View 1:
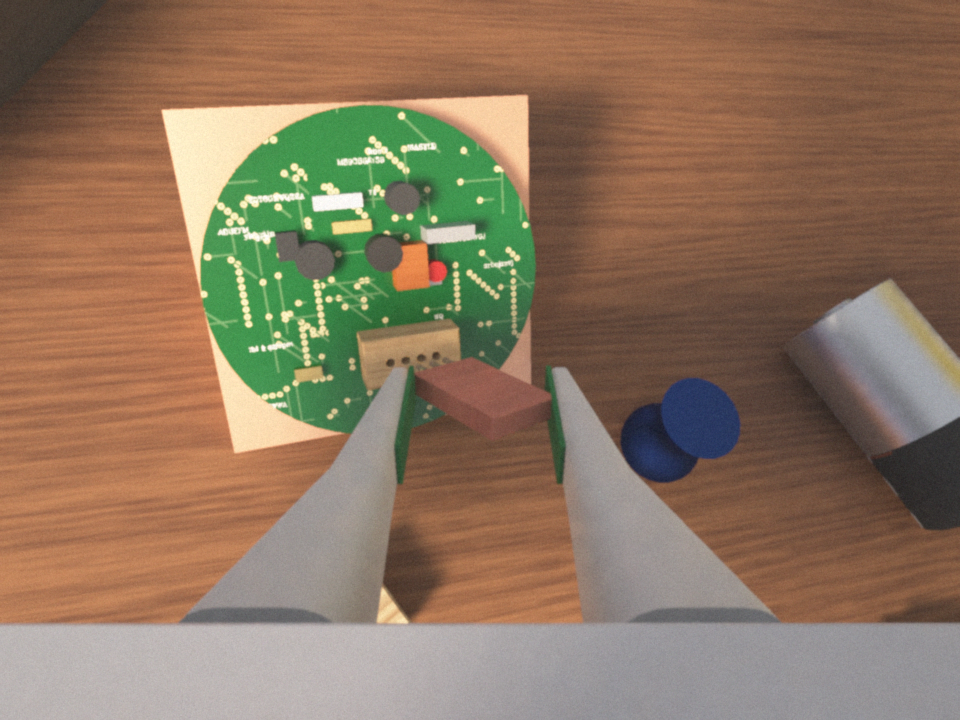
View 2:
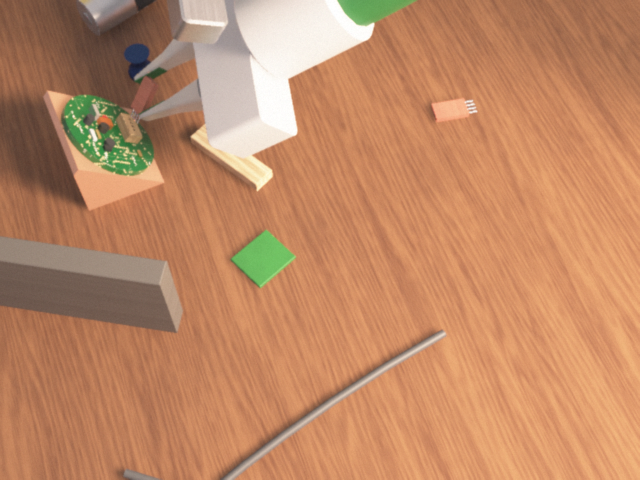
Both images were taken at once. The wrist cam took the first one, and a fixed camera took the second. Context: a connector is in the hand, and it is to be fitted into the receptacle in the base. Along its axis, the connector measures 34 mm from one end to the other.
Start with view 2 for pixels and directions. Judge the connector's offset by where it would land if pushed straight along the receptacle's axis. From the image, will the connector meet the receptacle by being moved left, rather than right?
No
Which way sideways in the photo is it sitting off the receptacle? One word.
left
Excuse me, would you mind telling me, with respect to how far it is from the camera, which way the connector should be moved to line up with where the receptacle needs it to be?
Nearer the camera
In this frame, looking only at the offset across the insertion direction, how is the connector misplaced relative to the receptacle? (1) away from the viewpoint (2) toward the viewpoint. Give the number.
1
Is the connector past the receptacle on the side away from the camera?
Yes
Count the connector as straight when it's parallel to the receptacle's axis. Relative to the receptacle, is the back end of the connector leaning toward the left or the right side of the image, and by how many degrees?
Toward the left side, 13 degrees
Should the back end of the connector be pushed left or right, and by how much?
Right, 13°
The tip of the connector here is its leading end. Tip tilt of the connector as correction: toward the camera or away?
As correction, the tip should be tilted 14° away from the camera.
